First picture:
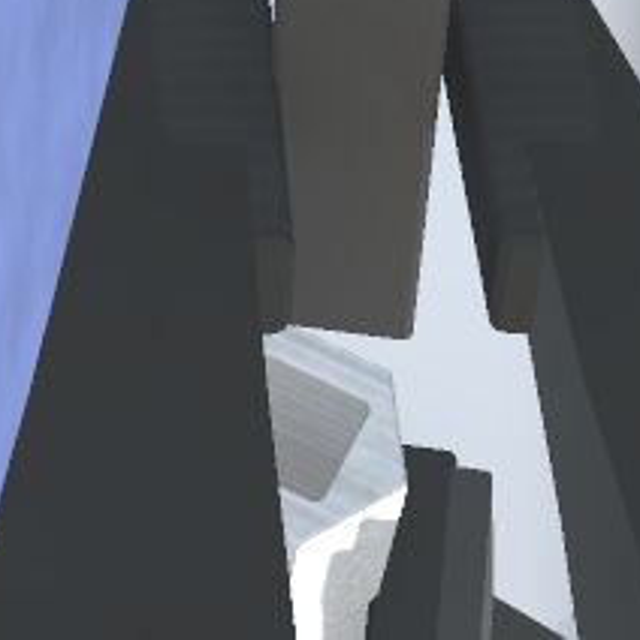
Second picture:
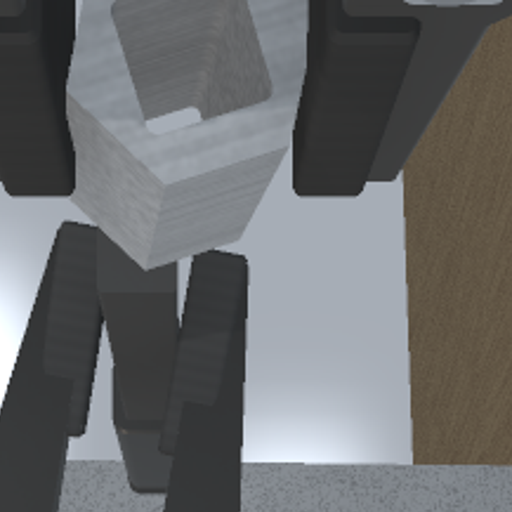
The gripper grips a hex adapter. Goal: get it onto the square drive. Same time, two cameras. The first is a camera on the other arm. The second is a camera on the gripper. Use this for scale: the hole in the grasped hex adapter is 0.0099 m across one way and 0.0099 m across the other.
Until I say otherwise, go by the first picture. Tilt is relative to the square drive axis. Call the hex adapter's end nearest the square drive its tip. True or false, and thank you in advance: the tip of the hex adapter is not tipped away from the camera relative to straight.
False
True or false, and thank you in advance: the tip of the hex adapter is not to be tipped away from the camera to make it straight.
True
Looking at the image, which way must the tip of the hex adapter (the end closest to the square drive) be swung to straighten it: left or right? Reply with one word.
left
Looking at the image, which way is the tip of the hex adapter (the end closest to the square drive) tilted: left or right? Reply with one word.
right
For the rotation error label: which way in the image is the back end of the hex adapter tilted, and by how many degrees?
Left, 5.2°
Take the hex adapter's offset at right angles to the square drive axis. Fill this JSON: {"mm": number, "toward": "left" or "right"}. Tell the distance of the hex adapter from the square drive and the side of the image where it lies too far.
{"mm": 3.7, "toward": "left"}
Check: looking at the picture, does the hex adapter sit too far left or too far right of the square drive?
Too far left
